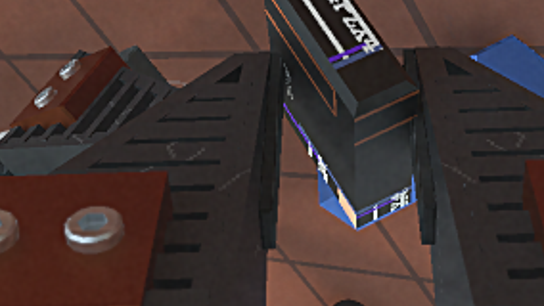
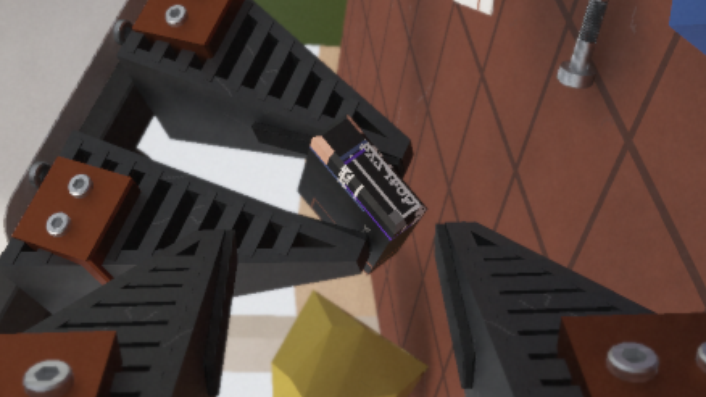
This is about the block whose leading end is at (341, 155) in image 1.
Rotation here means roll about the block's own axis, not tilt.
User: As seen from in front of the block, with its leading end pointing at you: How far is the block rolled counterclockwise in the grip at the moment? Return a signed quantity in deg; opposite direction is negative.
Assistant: -27

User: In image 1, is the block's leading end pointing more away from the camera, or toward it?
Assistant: away
